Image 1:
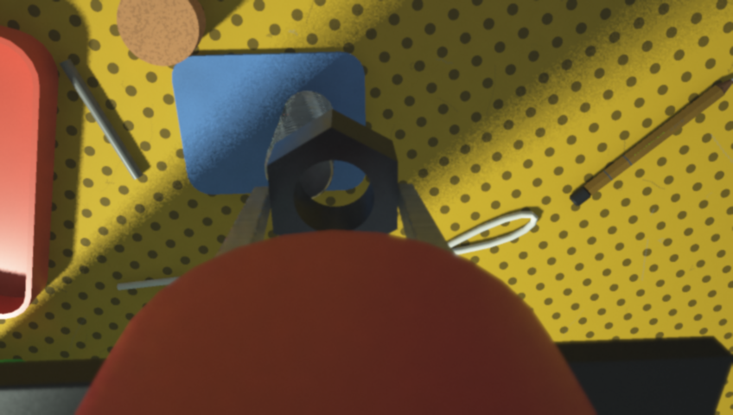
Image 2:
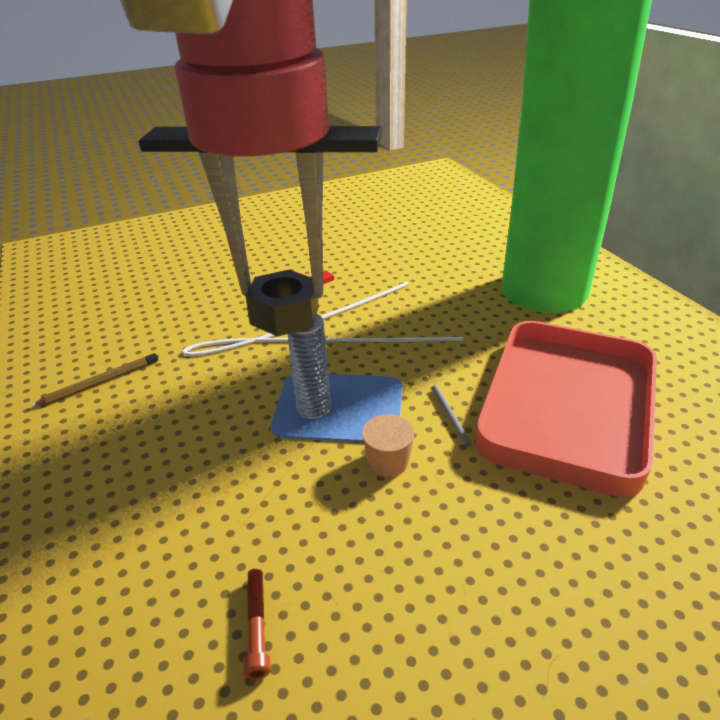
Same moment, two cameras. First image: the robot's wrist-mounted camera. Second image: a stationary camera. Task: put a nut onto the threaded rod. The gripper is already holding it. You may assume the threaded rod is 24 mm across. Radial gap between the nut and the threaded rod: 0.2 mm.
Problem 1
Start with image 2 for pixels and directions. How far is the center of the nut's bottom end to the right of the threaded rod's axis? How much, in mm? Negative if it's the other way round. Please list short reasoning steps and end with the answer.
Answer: Leading end at [284, 316], threaded rod at [304, 321]
Gap along the axis ≈ 2.8 mm
Pushed straight on, it lands at [285, 320]
Its miss has a component of 19.2 px to the left
Scale that way ≈ 1.64 px/mm
Offset = 19.2 / 1.64 = 11.7 mm
Answer: -11.7
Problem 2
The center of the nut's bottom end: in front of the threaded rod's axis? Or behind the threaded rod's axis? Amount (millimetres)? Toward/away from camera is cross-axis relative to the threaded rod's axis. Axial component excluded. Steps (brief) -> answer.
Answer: Image 2: leading end at [284, 316], threaded rod at [304, 321]
Image 1: leading end at [335, 173], threaded rod at [298, 170]
Let g be the gap along the axis, d the offset away from image 2's camera, and s the offset to the right in image 2
s ≈ -11.7 mm
In image 2 it looks 4.2 mm out along the axis: 0.83 g + 0.56 d + 0.01 s = 4.2
In image 1 it looks -1.2 mm out along the axis: 0.36 g + 0.83 d + 0.43 s = -1.2
Solving: g = 3.0 mm, d = 3.3 mm
Answer: Behind, 3.3 mm
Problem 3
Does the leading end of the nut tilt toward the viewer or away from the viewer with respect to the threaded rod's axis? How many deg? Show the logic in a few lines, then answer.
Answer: If it were straight, the nut would be seen about 57° from end-on
It's seen about 57° from end-on
Its rear end leans 57 - 57 = 0°
Answer: 0 degrees
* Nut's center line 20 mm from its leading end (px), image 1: [334, 197]
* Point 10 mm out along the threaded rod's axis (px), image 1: [296, 181]
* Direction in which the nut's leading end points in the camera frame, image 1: [-0.04, -0.43, 0.90]
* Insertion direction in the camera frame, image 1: [-0.05, -0.41, 0.91]
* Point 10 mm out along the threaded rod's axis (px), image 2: [303, 307]
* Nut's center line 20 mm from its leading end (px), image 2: [281, 287]
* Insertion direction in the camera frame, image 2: [0.03, 0.79, 0.61]
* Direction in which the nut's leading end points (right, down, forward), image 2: [0.02, 0.79, 0.61]
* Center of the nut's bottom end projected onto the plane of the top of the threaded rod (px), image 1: [335, 170]
